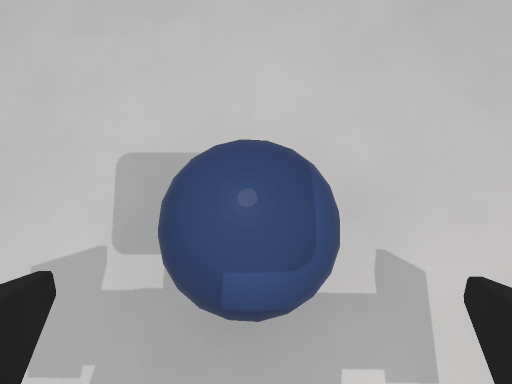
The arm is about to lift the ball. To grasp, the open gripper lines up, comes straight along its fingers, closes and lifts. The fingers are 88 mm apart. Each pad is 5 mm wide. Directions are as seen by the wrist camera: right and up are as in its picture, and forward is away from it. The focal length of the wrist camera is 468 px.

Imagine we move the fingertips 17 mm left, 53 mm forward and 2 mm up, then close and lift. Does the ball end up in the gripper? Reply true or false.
true

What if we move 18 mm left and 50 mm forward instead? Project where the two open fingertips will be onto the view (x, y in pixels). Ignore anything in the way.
(66, 252) and (340, 255)

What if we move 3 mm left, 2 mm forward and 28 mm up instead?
(43, 151) and (446, 155)

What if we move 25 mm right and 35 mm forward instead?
(192, 258) and (497, 262)

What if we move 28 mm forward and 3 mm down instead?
(98, 274) and (419, 278)
